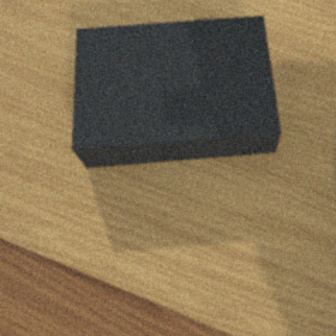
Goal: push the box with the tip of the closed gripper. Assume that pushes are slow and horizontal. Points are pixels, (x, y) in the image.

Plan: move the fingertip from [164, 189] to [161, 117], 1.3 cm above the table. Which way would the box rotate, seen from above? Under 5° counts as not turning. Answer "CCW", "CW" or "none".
CW
